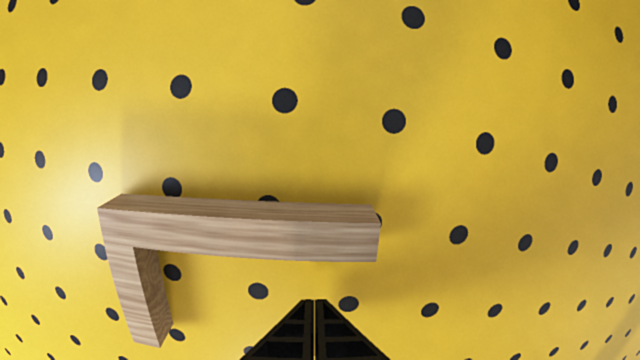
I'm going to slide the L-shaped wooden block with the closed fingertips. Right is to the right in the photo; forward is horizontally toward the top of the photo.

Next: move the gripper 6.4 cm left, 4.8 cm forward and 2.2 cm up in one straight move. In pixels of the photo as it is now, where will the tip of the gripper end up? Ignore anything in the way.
[106, 222]

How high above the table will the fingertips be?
3.5 cm

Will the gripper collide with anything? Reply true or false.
false
